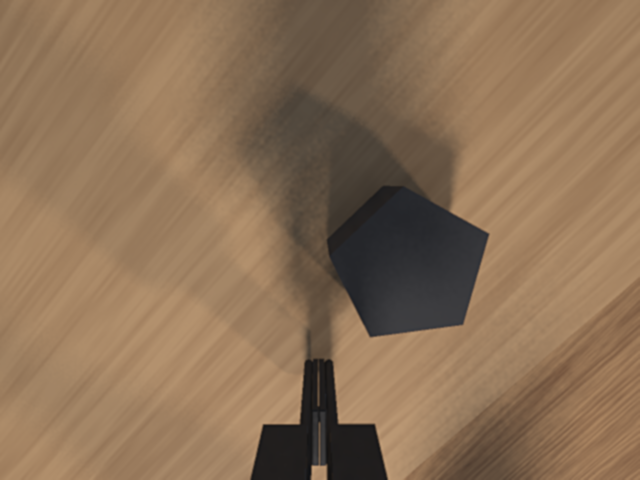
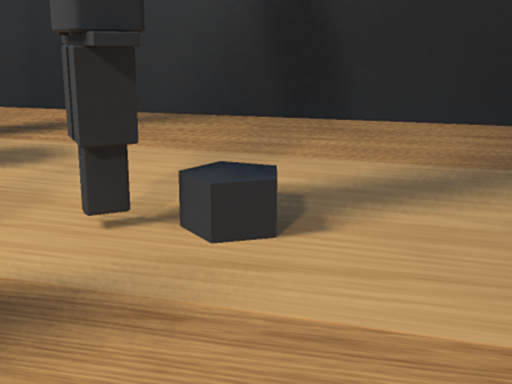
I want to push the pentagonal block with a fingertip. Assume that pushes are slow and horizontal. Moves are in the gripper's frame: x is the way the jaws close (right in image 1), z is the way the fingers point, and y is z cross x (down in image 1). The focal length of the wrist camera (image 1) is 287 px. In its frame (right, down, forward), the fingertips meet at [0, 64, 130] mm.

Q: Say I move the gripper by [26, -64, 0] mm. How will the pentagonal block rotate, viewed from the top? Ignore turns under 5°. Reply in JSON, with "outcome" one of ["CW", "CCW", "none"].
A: {"outcome": "CW"}

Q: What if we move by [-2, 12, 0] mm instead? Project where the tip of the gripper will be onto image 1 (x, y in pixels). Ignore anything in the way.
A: [315, 405]

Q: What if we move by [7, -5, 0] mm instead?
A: [334, 370]

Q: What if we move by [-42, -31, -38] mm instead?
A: [178, 373]

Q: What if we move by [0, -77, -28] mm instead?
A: [318, 219]
